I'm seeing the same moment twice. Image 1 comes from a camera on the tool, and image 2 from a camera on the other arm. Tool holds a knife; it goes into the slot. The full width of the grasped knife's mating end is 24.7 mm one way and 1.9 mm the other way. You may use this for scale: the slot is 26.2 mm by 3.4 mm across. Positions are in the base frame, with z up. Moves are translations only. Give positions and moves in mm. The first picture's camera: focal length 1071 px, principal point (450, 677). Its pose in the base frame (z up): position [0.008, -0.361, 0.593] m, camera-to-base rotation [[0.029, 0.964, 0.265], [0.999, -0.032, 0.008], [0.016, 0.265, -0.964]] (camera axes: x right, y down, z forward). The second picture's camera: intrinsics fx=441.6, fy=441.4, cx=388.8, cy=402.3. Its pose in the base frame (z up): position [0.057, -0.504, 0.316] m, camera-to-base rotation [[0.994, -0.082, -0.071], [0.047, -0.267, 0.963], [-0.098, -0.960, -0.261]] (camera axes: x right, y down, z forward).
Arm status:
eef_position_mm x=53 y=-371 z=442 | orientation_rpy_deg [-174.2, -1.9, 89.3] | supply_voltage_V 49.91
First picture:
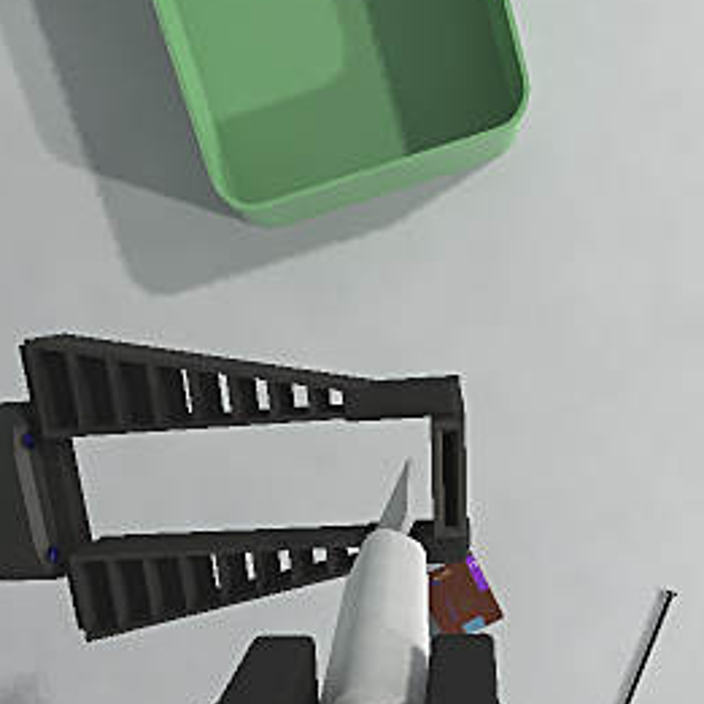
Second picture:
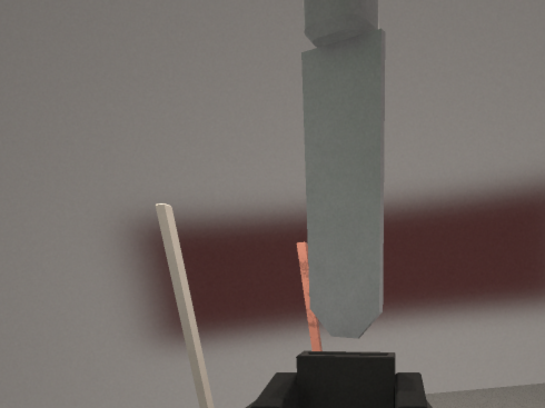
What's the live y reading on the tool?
-371 mm
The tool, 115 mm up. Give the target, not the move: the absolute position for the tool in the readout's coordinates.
x=53 y=-371 z=557
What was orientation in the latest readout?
[-174.2, -1.9, 89.3]
